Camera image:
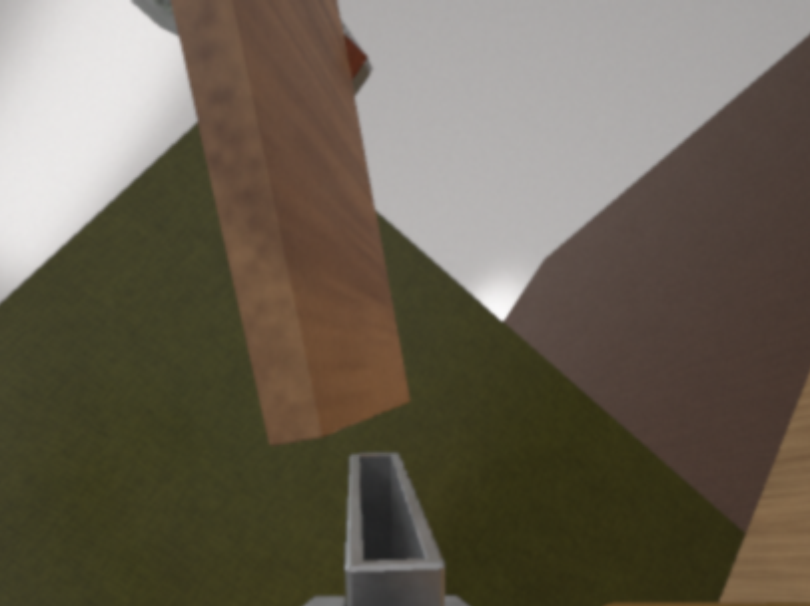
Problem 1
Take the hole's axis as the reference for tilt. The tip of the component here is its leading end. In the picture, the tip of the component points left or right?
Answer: right
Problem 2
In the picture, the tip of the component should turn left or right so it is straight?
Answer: left
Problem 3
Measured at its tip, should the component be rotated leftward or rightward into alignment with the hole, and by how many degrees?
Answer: Leftward, 10°
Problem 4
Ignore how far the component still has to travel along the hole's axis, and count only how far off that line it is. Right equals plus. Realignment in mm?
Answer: 2.5 mm
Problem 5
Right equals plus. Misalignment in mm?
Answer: -2.5 mm
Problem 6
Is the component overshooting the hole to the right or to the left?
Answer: left
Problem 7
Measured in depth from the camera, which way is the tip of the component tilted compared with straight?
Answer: Toward the camera
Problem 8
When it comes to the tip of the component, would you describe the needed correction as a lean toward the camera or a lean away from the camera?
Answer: Away
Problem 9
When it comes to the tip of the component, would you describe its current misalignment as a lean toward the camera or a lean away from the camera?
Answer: Toward
